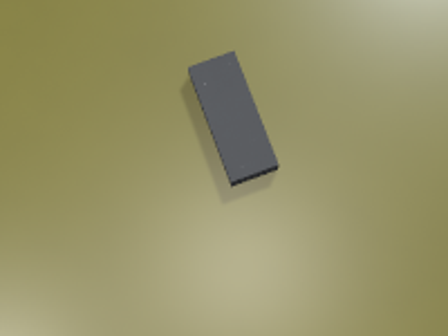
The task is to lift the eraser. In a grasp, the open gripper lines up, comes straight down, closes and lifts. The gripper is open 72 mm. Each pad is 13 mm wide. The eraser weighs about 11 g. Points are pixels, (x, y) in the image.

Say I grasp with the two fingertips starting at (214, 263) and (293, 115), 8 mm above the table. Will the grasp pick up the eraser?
No.
